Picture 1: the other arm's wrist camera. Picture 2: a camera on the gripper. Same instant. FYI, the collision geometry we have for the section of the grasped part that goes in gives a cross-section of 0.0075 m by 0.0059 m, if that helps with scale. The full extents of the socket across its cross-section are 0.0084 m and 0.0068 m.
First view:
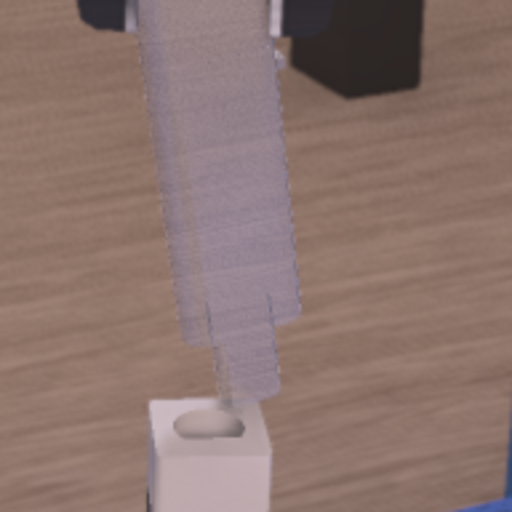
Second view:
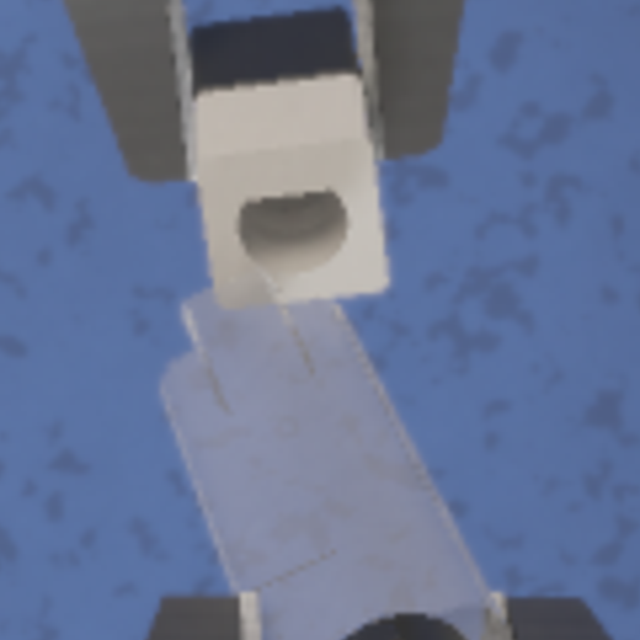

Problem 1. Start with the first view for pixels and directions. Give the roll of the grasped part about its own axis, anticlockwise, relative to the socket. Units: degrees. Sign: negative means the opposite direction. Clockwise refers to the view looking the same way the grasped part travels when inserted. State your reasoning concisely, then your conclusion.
Across its tip, its midline runs from (221, 402) to (277, 384)
Matched to the socket, that would run from (219, 398) to (280, 389)
So it's rolled about 16° anticlockwise
Answer: 16
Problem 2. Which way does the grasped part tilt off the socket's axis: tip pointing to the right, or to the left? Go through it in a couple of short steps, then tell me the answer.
Tip at (249, 393)
30 mm back along its center line: (222, 169)
If it were straight, that would be at (262, 158)
The difference has a component of 39.6 px to the left
At about 9.01 px/mm, that's 39.6 / 9.01 = 4.4 mm
Its tail end leans asin(4.4 / 30) = 8° that way, so its tip points to the right
Answer: Right
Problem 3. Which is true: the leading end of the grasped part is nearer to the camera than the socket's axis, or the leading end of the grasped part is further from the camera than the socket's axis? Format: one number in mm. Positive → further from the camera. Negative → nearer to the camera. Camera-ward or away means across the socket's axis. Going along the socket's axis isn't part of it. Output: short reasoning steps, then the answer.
The first view: tip at (249, 393), socket at (208, 426)
The second view: tip at (231, 305), socket at (293, 225)
Let g be the gap along the axis, d the offset away from the first view's camera, and s the offset to the right in the first view
s ≈ 4.6 mm
In the first view it looks 4.2 mm out along the axis: 0.87 g + 0.5 d - 0.01 s = 4.2
In the second view it looks 5.6 mm out along the axis: 0.47 g + 0.87 d - 0.11 s = 5.6
Solving: g = 1.2 mm, d = 6.4 mm
Answer: 6.4
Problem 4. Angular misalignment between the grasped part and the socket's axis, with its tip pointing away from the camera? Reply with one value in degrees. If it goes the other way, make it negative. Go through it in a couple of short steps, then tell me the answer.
If it were straight, the grasped part would be seen about 61° from end-on
It's seen about 56° from end-on
Its tail end leans 61 - 56 = 5° nearer to the camera, so its tip points further from the camera
Answer: 5
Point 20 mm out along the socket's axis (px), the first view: (215, 271)
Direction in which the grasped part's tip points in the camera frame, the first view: [0.16, 0.87, 0.47]
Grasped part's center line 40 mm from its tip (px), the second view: (344, 562)
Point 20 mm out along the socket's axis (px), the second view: (307, 360)
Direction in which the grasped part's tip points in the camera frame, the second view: [-0.14, -0.34, 0.93]
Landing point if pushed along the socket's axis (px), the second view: (230, 297)
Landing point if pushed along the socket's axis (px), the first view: (249, 403)
